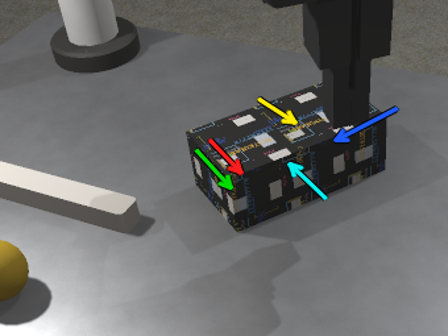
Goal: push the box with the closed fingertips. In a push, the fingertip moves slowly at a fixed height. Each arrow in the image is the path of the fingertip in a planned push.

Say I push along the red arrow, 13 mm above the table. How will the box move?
It slides, and turns counterclockwise by about 25° (seen from above).
